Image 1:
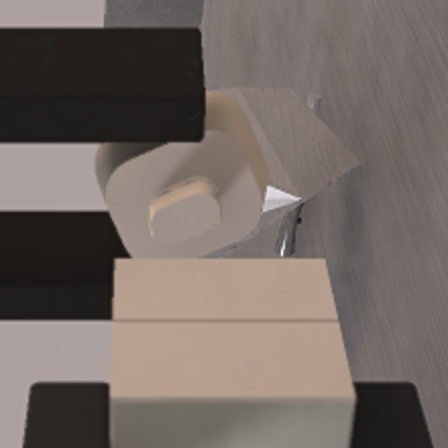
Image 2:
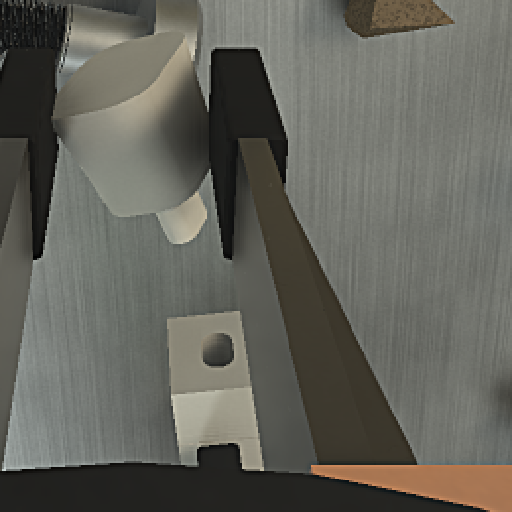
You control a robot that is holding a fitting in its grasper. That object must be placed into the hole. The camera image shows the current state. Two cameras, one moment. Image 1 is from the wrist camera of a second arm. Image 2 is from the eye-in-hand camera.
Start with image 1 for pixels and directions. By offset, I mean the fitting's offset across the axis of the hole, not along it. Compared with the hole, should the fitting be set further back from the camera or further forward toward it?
Further forward
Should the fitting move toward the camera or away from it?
toward
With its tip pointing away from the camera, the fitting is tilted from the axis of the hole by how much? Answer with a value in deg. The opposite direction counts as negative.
-16
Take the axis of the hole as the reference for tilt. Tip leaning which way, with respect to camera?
Toward the camera.
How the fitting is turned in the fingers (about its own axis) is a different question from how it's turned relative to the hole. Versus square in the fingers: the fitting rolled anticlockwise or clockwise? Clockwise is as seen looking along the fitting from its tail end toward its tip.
clockwise
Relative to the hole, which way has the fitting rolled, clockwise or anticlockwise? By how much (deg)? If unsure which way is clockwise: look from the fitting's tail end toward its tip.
clockwise, 24 degrees
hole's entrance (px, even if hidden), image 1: [217, 327]
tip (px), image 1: [185, 218]
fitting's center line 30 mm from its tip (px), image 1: [181, 172]
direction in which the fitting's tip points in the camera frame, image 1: [-0.01, 0.31, -0.95]
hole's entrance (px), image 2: [217, 349]
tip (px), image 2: [189, 227]
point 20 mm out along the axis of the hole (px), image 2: [206, 257]
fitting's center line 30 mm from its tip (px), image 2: [116, 76]
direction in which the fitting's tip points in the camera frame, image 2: [0.40, 0.83, 0.38]
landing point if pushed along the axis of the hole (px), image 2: [205, 360]
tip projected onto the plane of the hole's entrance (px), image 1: [192, 345]
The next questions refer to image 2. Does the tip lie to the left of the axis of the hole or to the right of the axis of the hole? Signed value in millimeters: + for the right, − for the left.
-2.5
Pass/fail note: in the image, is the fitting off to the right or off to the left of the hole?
Off to the left
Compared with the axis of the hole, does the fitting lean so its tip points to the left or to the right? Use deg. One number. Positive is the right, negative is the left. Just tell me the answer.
16
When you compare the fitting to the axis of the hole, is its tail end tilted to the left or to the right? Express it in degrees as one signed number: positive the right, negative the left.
-16
